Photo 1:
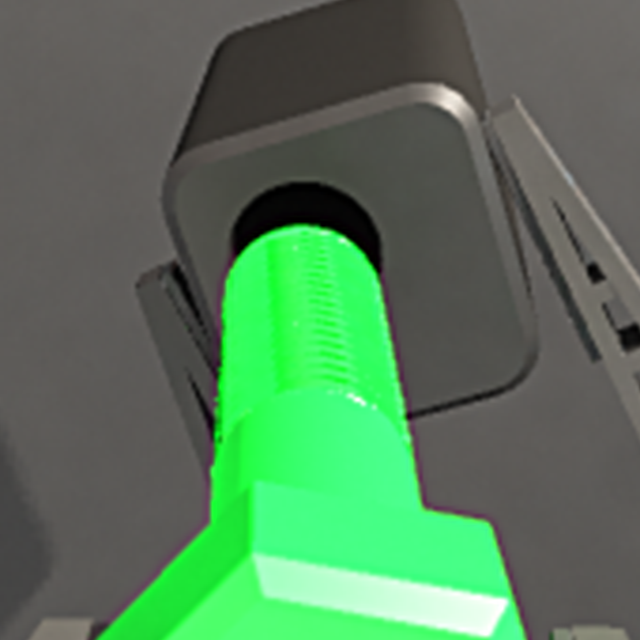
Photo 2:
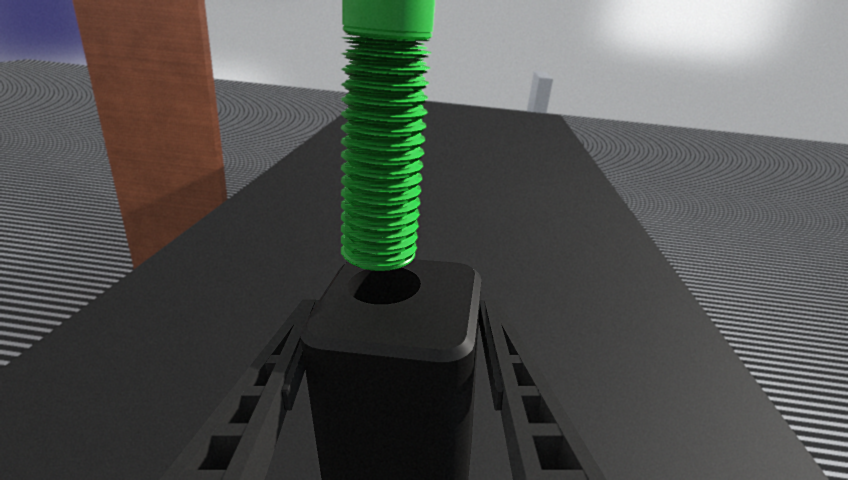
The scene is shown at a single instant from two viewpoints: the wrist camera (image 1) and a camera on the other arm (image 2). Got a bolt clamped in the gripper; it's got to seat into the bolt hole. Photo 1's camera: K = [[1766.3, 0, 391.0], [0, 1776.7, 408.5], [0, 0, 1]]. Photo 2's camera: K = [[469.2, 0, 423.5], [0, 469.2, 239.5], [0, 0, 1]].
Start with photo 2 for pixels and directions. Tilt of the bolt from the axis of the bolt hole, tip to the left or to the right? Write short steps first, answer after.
Tip at (378, 253)
50 mm back along its center line: (386, 51)
If it were straight, that would be at (368, 51)
The difference has a component of 18.5 px to the right
At about 4.59 px/mm, that's 18.5 / 4.59 = 4.0 mm
Its rear end leans asin(4.0 / 50) = 5° that way, so its tip points to the left
Final answer: left
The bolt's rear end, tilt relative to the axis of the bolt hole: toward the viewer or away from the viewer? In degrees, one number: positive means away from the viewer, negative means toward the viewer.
0
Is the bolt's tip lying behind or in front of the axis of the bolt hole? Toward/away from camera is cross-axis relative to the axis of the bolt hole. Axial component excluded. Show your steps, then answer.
Photo 2: tip at (378, 253), bolt hole at (384, 283)
Photo 1: tip at (301, 300), bolt hole at (305, 256)
Let g be the gap along the axis, d the offset away from photo 2's camera, and s the offset to the right in photo 2
s ≈ -1.1 mm
In photo 2 it looks 8.0 mm out along the axis: 0.85 g + 0.52 d = 8.0
In photo 1 it looks 5.5 mm out along the axis: 0.34 g - 0.72 d - 0.61 s = 5.5
Solving: g = 10.5 mm, d = -1.8 mm
Final answer: in front
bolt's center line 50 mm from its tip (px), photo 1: (312, 463)
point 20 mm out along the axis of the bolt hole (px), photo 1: (297, 313)
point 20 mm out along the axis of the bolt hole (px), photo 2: (381, 218)
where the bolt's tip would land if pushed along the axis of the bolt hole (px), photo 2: (380, 287)
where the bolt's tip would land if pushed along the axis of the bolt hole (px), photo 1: (305, 271)
